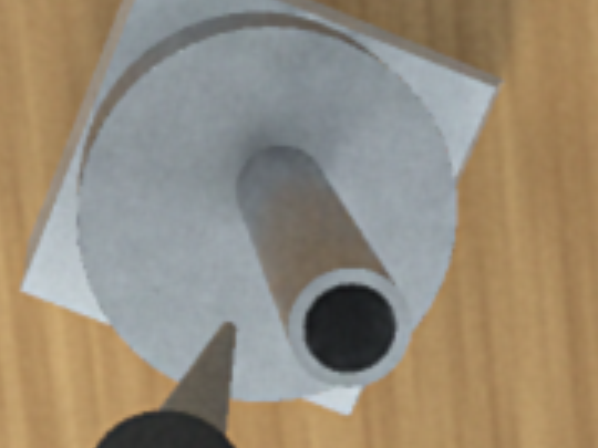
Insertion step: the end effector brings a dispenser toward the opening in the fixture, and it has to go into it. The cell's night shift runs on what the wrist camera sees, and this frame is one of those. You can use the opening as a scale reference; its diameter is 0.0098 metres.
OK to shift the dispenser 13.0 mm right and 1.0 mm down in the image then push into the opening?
No. Swing the dispenser's rear end 10° right and 3° up in the image, pivoting on its leading end. Then make that move, and guide it straight in.
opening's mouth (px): (349, 328)
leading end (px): (228, 329)
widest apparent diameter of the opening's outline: 94 px
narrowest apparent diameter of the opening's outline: 89 px
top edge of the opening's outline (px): (351, 282)
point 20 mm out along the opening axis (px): (375, 379)
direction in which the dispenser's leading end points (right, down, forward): [0.17, -0.32, 0.93]
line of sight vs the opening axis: 16°
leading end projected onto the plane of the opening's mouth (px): (225, 319)
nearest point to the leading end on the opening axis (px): (355, 339)
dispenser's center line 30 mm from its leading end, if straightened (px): (250, 412)
